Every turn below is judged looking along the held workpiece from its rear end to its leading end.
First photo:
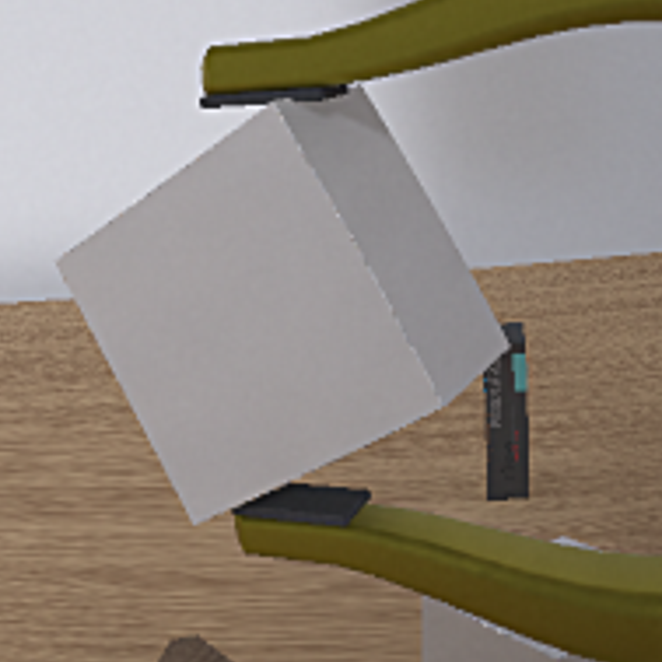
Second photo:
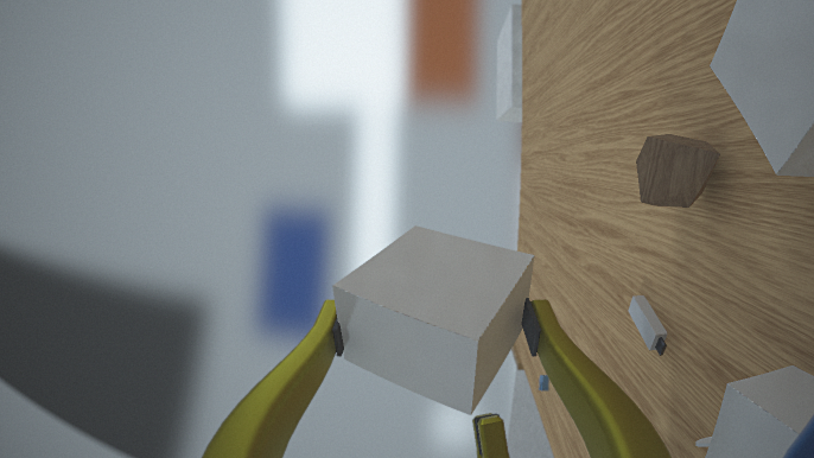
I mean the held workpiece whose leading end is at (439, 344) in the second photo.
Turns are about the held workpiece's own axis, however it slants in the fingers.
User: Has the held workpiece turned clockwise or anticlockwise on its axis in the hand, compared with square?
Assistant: Clockwise
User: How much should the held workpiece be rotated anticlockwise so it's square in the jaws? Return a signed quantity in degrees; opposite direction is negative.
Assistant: +29
